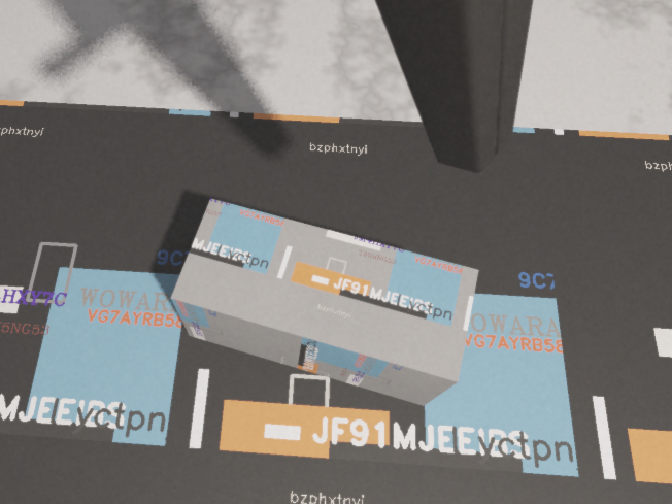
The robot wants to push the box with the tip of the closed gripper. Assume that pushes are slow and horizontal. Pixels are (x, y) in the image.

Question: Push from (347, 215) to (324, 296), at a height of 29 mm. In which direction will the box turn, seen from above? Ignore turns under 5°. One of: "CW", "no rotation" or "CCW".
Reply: no rotation
